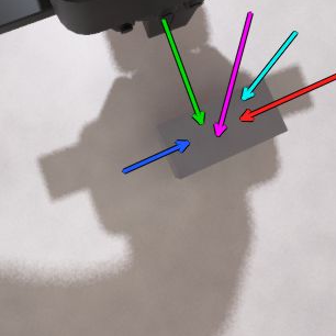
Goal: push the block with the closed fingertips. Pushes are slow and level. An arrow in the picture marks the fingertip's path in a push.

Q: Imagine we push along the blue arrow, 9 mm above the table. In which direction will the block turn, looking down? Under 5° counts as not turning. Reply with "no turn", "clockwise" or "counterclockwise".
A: no turn
